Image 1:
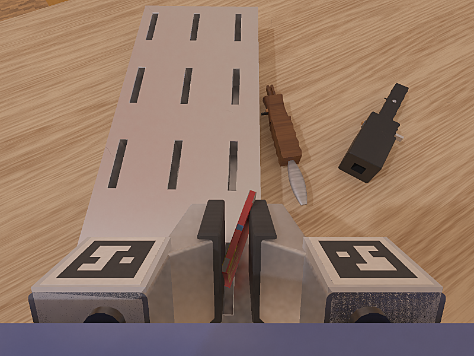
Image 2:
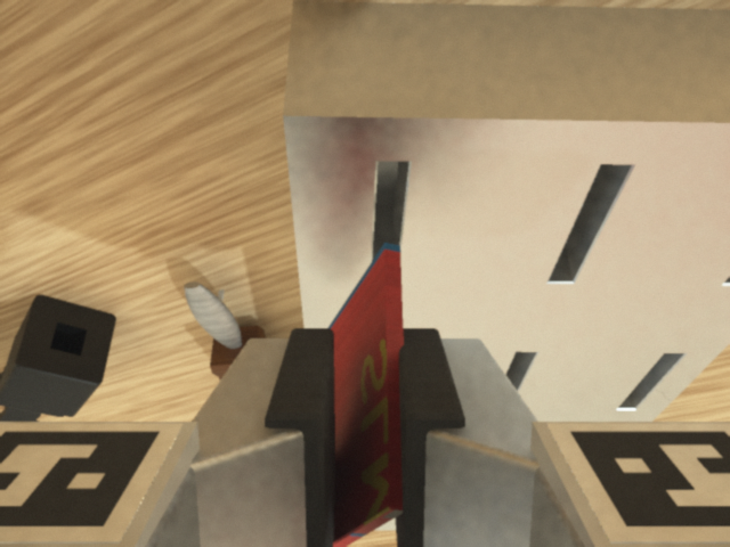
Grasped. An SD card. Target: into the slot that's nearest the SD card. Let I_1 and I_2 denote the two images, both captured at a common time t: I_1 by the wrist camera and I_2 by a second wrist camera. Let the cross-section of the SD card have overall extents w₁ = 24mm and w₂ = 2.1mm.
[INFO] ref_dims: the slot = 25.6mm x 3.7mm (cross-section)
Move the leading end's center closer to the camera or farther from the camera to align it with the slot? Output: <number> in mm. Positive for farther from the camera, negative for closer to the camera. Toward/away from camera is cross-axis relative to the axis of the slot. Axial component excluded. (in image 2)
-7.0
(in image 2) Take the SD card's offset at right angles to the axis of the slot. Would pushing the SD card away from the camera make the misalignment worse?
Yes
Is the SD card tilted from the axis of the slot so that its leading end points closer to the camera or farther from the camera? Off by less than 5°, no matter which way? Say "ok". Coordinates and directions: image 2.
ok
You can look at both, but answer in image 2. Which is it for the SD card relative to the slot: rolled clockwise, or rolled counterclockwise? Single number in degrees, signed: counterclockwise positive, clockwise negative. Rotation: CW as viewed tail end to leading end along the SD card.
-18
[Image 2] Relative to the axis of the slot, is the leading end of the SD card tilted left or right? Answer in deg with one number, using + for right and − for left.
0
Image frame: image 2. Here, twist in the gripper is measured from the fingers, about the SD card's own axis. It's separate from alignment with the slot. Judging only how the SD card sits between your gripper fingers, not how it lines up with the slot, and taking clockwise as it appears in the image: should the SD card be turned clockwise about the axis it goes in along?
No
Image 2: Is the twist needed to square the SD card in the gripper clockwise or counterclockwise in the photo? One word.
counterclockwise
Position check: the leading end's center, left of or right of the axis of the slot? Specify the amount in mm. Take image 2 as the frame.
left, 3.8 mm
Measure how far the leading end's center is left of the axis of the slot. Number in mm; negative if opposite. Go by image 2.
3.8
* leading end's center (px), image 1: [238, 254]
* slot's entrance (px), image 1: [228, 276]
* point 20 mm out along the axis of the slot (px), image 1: [226, 268]
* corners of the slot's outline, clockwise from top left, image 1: [225, 242], [234, 242], [232, 314], [222, 314]
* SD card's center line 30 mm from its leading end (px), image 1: [239, 231]
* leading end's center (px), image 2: [360, 289]
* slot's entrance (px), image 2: [387, 228]
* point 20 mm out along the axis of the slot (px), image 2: [391, 365]
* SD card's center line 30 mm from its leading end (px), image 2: [359, 515]
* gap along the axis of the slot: 5.1 mm
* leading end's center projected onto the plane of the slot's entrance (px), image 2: [360, 259]
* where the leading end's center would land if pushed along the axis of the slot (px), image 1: [238, 257]
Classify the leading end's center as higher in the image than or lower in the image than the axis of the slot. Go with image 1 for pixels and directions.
higher
